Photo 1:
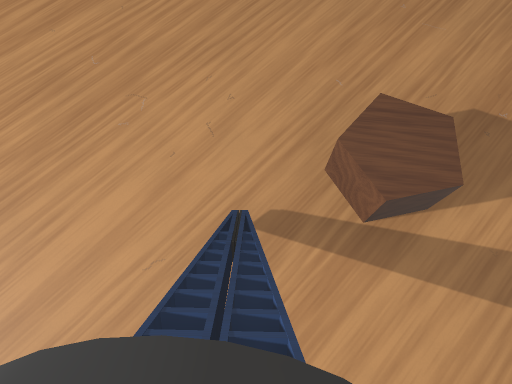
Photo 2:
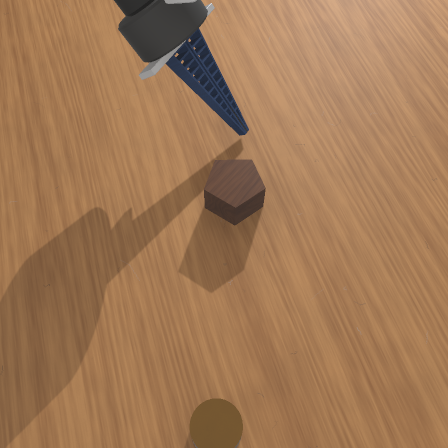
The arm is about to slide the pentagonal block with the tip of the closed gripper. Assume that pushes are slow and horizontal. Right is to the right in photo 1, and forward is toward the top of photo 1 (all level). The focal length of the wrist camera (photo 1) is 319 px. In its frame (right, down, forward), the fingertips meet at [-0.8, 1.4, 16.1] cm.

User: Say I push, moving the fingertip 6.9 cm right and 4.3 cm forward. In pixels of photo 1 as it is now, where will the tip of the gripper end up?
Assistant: [365, 144]

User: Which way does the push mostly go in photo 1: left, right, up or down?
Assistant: right

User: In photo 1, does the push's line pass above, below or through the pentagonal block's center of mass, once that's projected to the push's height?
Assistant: Above it

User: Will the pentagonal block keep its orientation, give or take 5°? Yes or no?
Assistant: No
